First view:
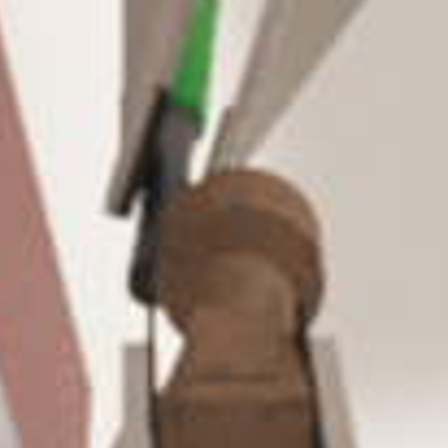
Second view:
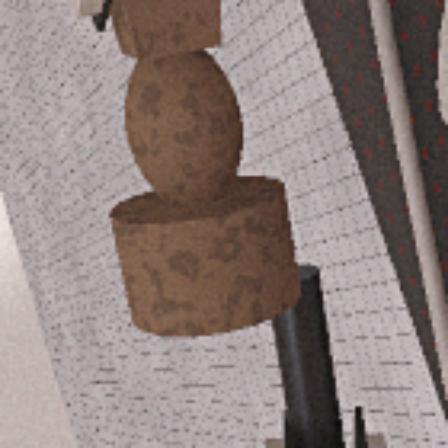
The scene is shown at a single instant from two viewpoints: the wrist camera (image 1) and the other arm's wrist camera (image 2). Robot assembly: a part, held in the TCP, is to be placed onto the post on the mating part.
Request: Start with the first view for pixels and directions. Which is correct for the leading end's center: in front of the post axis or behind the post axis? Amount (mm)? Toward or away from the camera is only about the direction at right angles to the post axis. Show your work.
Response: The first view: leading end at (241, 240), post at (151, 284)
The second view: leading end at (217, 306), post at (291, 273)
Let g be the gap along the axis, d the offset away from the first view's camera, and s the offset to the right in the first view
s ≈ 9.5 mm
In the first view it looks -6.3 mm out along the axis: 0.42 g + 0.91 d - 0.06 s = -6.3
In the second view it looks -2.2 mm out along the axis: 0.96 g + 0.29 d - 0.06 s = -2.2
Solving: g = 0.2 mm, d = -6.4 mm
Final answer: in front, 6.4 mm
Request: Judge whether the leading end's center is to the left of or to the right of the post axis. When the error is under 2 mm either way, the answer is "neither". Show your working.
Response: Leading end at (241, 240), post at (151, 284)
Gap along the axis ≈ 0.2 mm
Pushed straight on, it lands at (241, 240)
Its miss has a component of 85.8 px to the right
Scale that way ≈ 9.01 px/mm
Offset = 85.8 / 9.01 = 9.5 mm
Final answer: right
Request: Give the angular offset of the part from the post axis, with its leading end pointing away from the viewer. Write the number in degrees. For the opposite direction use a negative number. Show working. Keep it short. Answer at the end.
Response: If it were straight, the part would be seen about 23° from end-on
It's seen about 23° from end-on
Its tail end leans 23 - 23 = 0°
Final answer: 0
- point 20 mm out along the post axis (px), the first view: (137, 369)
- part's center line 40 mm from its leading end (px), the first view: (235, 424)
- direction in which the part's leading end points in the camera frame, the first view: [0.02, -0.36, 0.93]
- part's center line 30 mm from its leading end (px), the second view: (163, 10)
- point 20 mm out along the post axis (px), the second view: (263, 93)
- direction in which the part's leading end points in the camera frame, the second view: [0.13, 0.93, 0.34]
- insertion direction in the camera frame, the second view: [0.13, 0.93, 0.34]
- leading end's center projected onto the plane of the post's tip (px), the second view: (217, 307)
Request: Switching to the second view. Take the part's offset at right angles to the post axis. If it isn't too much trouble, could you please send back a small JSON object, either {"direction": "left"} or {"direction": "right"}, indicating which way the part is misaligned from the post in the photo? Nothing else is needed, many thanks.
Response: {"direction": "left"}
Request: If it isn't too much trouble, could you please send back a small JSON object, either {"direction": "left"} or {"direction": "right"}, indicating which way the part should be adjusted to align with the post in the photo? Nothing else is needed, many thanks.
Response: {"direction": "right"}
